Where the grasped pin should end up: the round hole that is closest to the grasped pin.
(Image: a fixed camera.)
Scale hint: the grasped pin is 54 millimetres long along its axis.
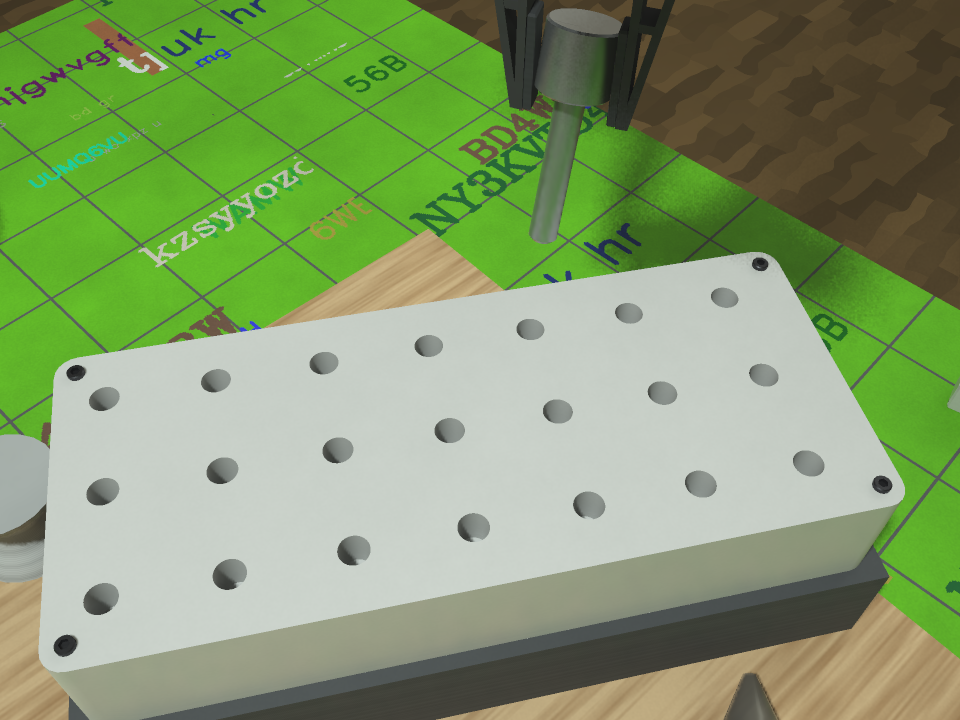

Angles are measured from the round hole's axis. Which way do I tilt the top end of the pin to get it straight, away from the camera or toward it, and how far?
Toward the camera, 16 degrees
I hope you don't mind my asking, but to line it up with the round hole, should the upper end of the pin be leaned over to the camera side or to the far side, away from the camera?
Camera side
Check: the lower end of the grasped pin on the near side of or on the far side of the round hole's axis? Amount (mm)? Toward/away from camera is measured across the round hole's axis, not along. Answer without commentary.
far side, 8 mm
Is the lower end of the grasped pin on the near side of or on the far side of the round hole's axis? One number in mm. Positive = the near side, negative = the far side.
-8
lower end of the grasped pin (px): [542, 238]
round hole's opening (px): [530, 329]
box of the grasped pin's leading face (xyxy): [531, 233, 552, 243]
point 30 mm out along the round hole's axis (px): [536, 248]
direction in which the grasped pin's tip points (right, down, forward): [-0.14, 0.80, 0.58]
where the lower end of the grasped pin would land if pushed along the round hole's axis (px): [536, 307]
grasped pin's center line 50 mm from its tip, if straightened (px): [556, 66]
